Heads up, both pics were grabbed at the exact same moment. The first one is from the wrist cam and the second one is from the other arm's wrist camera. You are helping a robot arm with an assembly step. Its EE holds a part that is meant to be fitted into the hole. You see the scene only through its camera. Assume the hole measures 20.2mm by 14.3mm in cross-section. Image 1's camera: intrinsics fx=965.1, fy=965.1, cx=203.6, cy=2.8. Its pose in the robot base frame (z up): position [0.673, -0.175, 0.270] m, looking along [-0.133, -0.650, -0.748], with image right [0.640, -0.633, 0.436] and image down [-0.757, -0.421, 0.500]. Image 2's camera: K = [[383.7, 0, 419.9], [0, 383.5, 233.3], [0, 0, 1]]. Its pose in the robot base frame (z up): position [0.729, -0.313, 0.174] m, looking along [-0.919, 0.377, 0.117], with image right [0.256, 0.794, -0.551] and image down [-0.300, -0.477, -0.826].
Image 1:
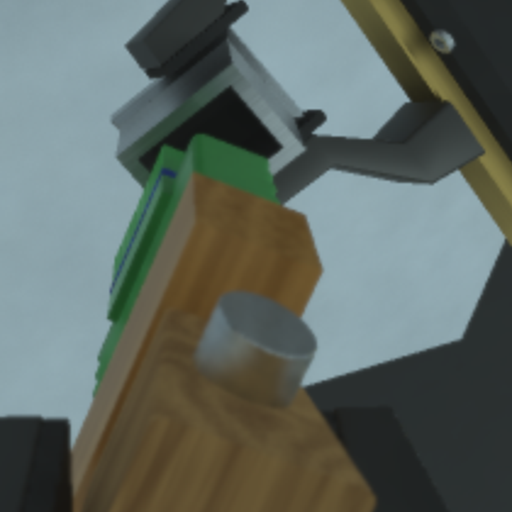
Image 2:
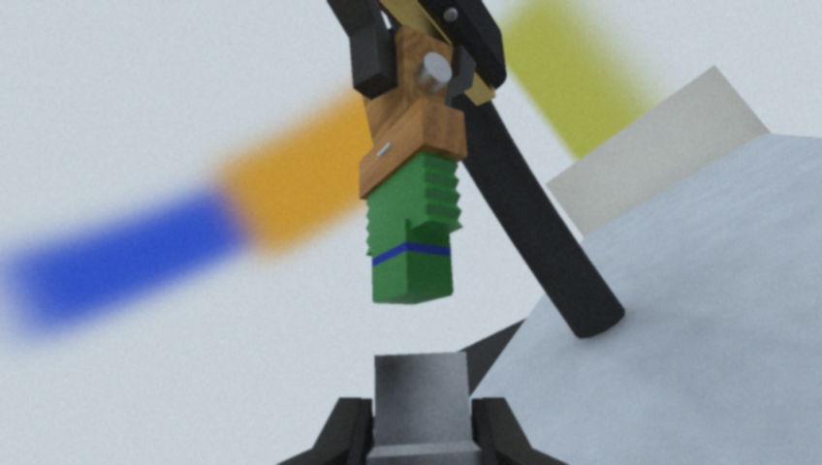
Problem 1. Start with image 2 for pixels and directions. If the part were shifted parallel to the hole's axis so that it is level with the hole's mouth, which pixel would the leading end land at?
(413, 353)
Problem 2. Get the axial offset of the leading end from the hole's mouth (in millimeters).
14 mm
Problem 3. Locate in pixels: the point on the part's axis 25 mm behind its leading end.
(408, 213)
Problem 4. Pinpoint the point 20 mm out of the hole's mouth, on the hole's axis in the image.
(413, 273)
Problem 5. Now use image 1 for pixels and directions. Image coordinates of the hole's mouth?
(210, 153)
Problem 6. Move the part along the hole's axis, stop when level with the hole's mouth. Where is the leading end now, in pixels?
(181, 181)
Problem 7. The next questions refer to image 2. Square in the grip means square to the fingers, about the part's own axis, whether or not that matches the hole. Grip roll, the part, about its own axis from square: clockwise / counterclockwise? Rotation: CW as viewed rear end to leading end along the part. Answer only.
clockwise
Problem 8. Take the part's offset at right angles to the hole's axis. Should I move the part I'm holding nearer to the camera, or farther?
I should move it nearer.
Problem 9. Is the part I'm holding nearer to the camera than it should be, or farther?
It's farther than it should be.
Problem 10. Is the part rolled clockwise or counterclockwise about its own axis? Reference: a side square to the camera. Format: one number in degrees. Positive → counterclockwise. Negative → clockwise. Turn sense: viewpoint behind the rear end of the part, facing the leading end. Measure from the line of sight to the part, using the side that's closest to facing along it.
31
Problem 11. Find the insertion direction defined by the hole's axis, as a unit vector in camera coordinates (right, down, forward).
[0.04, 0.95, -0.30]
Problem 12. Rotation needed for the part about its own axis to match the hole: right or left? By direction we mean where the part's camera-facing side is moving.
left
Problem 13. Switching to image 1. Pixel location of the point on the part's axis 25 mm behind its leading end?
(182, 295)
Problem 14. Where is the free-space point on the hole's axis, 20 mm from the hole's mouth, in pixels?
(215, 200)
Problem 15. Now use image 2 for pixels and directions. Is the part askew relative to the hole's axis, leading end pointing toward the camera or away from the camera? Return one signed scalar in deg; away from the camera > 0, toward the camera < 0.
0
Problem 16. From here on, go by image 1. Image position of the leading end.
(181, 215)
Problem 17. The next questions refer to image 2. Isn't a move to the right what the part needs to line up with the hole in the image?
Yes
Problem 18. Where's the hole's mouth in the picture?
(416, 353)
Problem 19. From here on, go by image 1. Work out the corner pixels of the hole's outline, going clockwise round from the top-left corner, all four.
(137, 159), (230, 84), (284, 147), (191, 220)
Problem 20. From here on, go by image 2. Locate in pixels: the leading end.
(411, 299)
